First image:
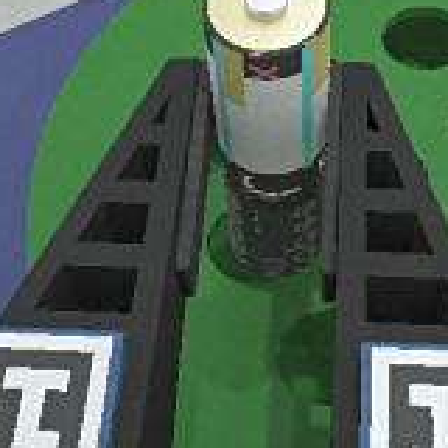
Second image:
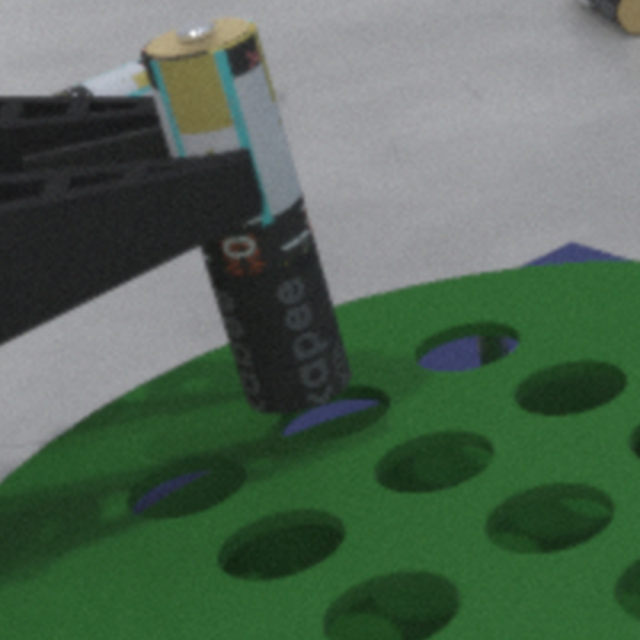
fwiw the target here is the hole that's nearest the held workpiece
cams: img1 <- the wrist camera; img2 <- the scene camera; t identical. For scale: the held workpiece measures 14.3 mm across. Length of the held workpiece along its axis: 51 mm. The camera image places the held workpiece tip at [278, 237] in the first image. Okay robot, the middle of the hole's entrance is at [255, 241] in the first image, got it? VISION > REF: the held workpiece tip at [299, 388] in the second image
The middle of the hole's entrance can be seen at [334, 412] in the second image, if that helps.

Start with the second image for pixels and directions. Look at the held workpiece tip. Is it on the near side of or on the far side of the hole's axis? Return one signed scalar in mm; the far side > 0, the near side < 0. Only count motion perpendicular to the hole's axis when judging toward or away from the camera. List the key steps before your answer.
The second image: tip at [299, 388], hole at [334, 412]
The first image: tip at [278, 237], hole at [255, 241]
Let g be the gap along the axis, d the offset away from the second image's camera, and s the offset to the right in the second image
s ≈ -3.7 mm
In the second image it looks 4.2 mm out along the axis: 0.9 g + 0.44 d = 4.2
In the first image it looks 3.4 mm across the axis (right is positive): -0.99 d + 0.11 s = 3.4
Solving: g = 6.5 mm, d = -3.8 mm
Final answer: -3.8
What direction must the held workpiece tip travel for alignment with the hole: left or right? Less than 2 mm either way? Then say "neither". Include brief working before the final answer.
Tip at [299, 388], hole at [334, 412]
Gap along the axis ≈ 6.6 mm
Pushed straight in, it lands at [310, 431]
Its miss has a component of 27.9 px left
Scale that way ≈ 7.44 px/mm
Offset = 27.9 / 7.44 = 3.7 mm
Final answer: right
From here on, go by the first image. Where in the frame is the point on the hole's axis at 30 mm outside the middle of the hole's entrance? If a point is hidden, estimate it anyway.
[239, 121]
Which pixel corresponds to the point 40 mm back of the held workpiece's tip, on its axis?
[269, 64]
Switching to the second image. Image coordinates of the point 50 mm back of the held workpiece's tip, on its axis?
[197, 36]
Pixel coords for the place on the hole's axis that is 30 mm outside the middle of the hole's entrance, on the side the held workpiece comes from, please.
[286, 212]
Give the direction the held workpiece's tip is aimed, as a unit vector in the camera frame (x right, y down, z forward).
[0.18, 0.89, 0.43]
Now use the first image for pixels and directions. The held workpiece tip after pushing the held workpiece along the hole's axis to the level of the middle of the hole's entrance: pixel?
[280, 260]
